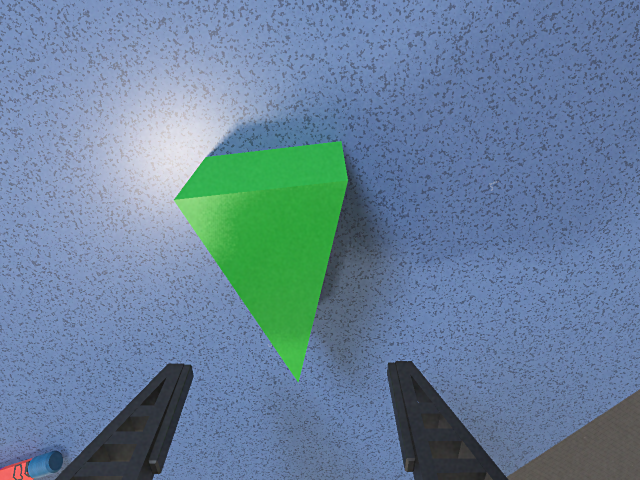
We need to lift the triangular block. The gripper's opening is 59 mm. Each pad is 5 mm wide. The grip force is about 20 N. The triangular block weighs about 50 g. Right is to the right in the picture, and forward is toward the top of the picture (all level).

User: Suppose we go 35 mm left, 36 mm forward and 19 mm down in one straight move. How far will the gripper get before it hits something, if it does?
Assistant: About 32 mm
